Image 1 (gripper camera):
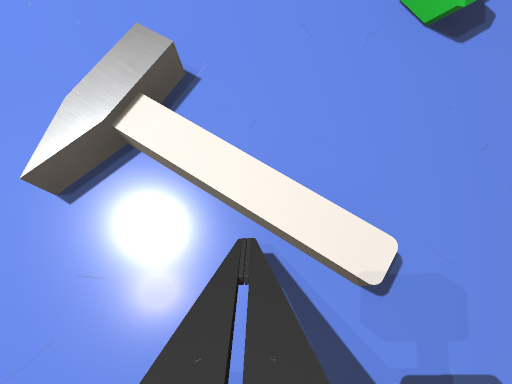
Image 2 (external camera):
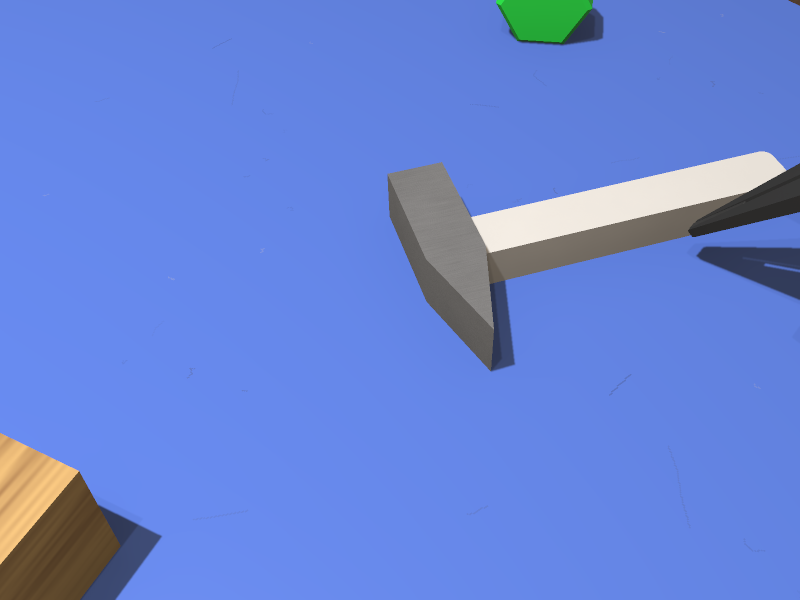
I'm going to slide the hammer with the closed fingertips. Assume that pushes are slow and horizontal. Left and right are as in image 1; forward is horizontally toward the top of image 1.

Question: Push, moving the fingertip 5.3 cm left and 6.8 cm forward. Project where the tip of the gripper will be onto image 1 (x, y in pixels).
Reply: (162, 133)

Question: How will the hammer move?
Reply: It slides, and turns counterclockwise by about 15° (seen from above).
